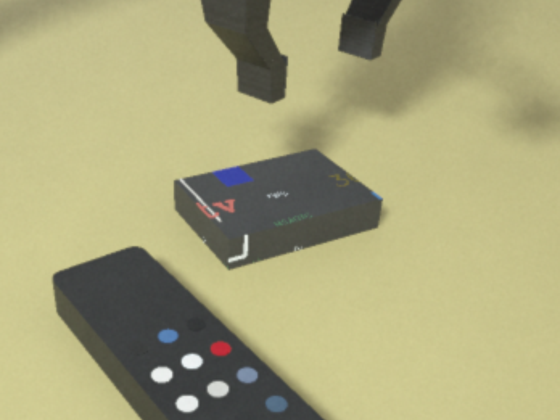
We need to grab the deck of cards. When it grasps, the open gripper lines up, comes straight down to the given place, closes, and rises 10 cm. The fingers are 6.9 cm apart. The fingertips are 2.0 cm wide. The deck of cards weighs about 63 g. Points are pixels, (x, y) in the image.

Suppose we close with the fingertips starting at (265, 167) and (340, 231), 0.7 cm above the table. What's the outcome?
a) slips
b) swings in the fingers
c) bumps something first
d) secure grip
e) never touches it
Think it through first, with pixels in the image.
Way in: clear.
The fingers overlap it by 0.9 cm from their tips.
Width at the pads: 5.7 cm
Once gripped, the pads press on it head-on.
Weight: about 63 g
Center of mass: (275, 204), 1.5 cm horizontally from the middle of where it's gripped
The pads can hold that.
Answer: d
